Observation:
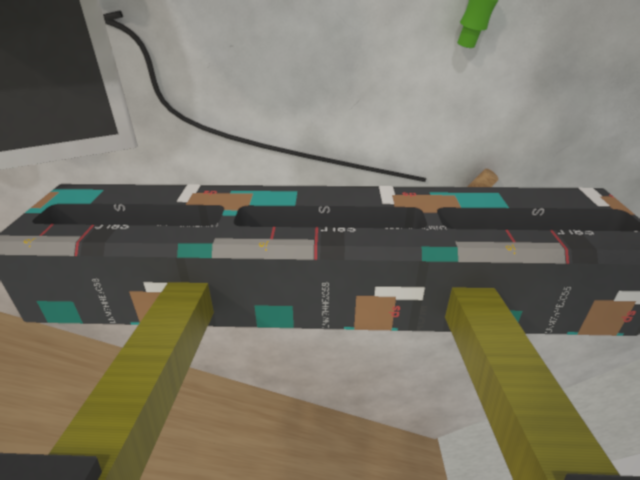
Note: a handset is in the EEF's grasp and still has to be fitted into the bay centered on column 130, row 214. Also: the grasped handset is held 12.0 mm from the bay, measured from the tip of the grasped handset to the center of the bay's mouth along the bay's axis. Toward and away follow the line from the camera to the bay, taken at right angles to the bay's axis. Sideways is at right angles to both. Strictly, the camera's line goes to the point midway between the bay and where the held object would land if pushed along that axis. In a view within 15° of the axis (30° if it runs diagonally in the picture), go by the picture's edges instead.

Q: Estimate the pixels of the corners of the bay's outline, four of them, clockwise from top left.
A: (27, 224), (51, 203), (226, 204), (217, 226)
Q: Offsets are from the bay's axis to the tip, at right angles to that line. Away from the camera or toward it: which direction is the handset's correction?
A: Toward the camera.
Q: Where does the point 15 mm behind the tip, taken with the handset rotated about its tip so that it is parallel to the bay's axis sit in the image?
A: (28, 105)
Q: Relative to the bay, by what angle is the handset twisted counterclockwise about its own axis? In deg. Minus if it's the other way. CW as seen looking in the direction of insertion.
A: +27
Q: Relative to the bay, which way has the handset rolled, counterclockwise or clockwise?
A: Counterclockwise
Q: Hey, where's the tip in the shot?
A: (49, 156)
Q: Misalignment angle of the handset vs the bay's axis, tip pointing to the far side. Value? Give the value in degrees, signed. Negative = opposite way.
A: +1
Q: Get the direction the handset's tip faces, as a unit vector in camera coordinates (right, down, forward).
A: [0.01, 0.81, 0.58]
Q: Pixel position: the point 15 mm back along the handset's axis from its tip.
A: (28, 105)
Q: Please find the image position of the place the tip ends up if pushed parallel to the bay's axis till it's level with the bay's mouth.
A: (63, 192)
